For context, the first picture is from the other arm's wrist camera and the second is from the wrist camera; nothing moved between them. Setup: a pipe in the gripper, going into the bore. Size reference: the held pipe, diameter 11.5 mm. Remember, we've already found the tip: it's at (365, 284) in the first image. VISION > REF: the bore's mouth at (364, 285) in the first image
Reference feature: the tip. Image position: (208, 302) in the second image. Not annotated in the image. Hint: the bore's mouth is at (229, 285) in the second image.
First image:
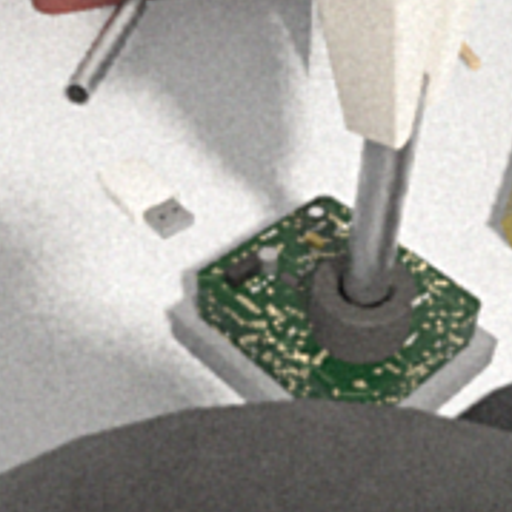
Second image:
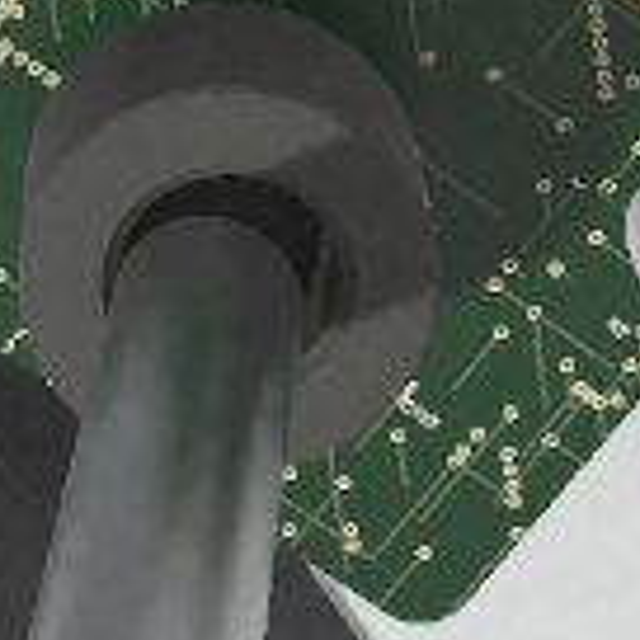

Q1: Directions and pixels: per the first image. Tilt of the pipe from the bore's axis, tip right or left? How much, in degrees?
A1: left, 1°

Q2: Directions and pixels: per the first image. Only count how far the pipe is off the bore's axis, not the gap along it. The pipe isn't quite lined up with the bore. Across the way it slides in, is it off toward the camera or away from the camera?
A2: toward

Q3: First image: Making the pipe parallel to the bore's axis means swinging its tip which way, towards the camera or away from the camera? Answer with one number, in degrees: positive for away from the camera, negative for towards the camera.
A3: -6
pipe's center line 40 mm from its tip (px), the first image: (384, 174)
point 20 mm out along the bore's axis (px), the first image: (372, 227)
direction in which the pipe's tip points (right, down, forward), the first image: [-0.04, 0.56, 0.83]
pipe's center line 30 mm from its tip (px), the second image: (159, 569)
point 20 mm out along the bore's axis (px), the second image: (239, 442)
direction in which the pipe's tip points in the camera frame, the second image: [0.14, -0.26, 0.96]
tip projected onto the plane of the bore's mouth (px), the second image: (207, 290)
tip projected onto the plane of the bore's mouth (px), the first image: (365, 289)
